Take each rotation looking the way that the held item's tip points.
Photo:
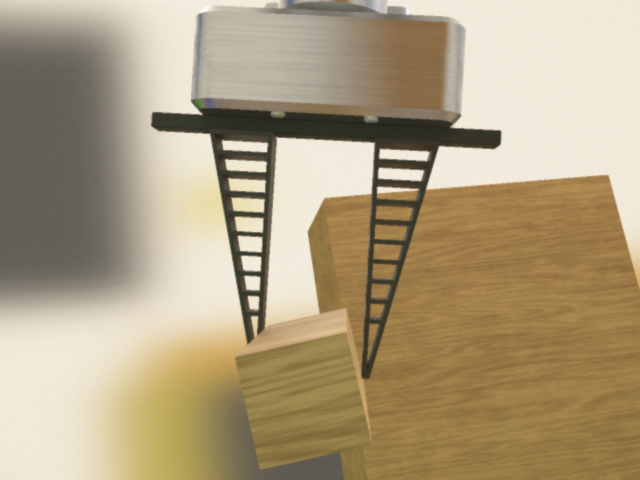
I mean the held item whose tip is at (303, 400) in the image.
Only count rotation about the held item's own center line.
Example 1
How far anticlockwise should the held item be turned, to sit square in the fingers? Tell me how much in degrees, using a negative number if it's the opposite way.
16
